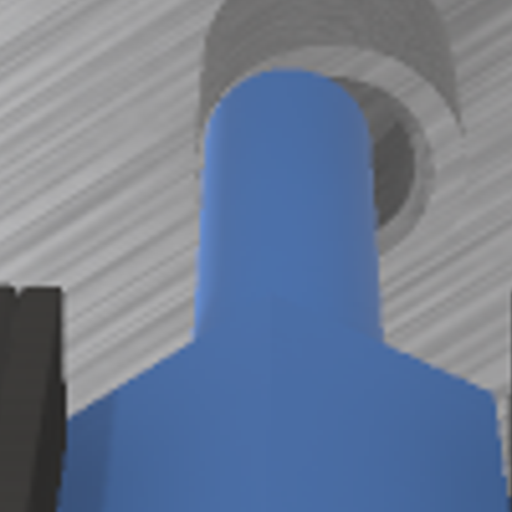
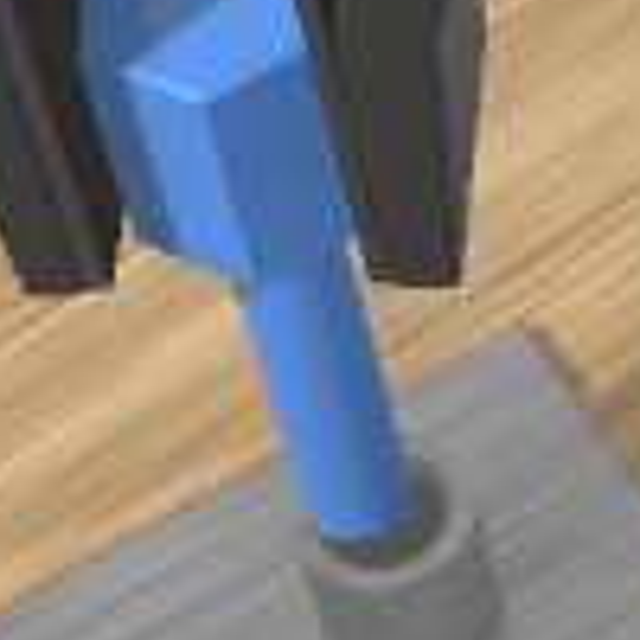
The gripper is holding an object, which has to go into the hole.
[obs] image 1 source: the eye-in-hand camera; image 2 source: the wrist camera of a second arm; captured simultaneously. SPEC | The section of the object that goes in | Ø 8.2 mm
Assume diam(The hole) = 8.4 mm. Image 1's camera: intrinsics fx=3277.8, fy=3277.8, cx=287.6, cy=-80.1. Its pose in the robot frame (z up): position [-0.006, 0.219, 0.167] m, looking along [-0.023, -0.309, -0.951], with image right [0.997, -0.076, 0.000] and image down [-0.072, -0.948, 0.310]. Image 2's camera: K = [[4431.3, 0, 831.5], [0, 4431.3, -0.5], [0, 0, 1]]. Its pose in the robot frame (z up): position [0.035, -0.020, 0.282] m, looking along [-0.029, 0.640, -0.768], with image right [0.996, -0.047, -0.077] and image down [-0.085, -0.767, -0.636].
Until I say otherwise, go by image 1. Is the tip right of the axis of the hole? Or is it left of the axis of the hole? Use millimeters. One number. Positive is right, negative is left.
-2.1
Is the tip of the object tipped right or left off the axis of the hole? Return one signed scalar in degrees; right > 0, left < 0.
0
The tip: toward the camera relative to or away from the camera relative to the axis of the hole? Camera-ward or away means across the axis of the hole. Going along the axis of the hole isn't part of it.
Toward
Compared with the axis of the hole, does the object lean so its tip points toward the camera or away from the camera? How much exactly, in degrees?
0°
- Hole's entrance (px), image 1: (330, 173)
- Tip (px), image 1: (287, 146)
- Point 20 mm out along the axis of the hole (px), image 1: (336, 349)
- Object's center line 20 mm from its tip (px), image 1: (287, 319)
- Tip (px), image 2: (356, 492)
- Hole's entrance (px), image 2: (383, 510)
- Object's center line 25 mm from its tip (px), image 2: (297, 288)
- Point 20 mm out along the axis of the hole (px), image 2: (338, 350)
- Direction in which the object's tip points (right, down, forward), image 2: [0.08, 0.64, 0.77]
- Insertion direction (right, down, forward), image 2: [0.08, 0.64, 0.77]
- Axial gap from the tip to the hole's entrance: 0.1 mm
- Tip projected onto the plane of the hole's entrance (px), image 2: (356, 493)
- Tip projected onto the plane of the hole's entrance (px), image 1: (287, 145)
